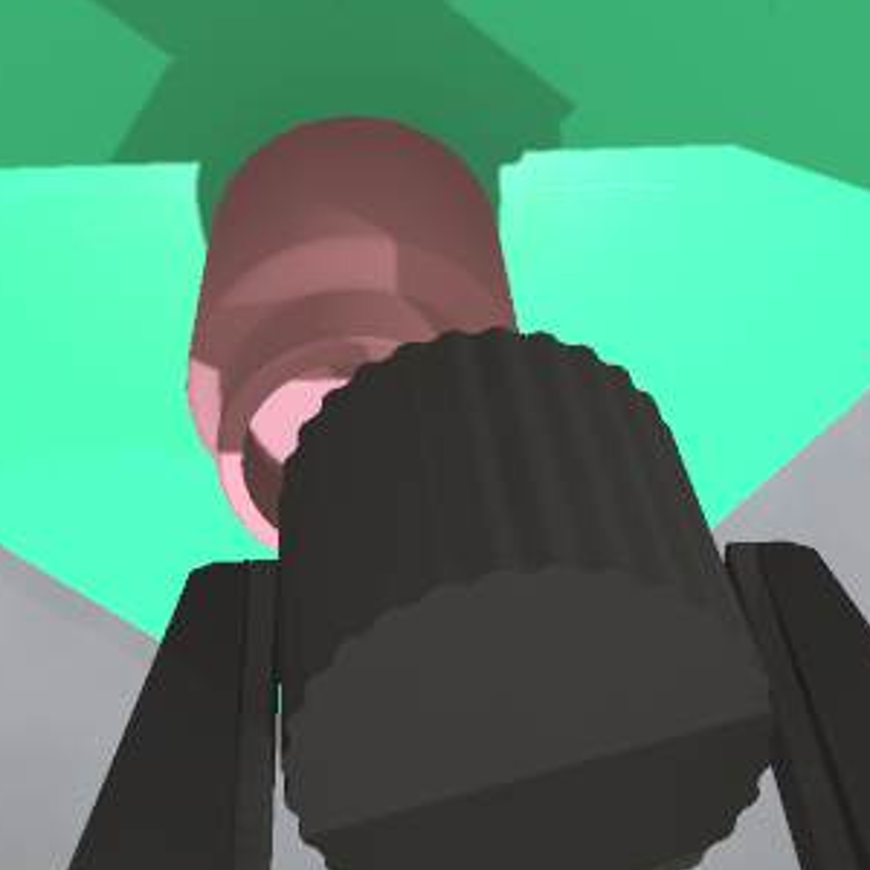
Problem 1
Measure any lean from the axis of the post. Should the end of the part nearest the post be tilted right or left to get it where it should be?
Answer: right

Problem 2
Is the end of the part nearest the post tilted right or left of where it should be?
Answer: left

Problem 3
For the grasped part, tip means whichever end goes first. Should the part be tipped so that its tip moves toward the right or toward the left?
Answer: Its tip should move toward the right.

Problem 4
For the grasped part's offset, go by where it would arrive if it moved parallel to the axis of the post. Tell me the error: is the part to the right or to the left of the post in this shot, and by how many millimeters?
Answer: To the right, 9.7 millimeters

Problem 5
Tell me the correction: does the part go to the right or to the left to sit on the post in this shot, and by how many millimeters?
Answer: To the left, 9.7 millimeters

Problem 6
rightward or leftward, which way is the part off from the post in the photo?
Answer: rightward

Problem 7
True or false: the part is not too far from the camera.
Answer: True

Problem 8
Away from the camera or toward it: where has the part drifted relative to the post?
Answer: Toward it

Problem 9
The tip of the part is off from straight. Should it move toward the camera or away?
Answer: away

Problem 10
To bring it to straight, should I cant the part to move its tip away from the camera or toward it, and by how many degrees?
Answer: Tip away from the camera, 2°
